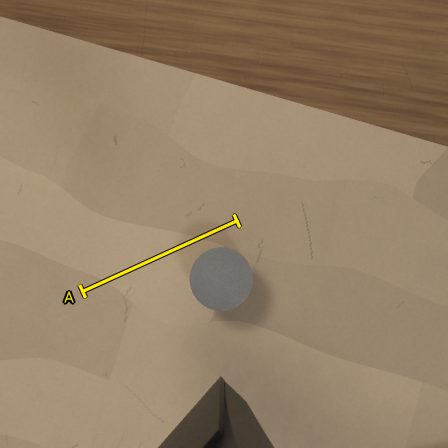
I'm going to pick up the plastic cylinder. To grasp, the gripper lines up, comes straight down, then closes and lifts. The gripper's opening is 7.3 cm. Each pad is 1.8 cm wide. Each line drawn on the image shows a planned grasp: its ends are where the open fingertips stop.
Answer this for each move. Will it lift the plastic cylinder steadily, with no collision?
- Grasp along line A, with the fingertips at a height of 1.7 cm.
No.
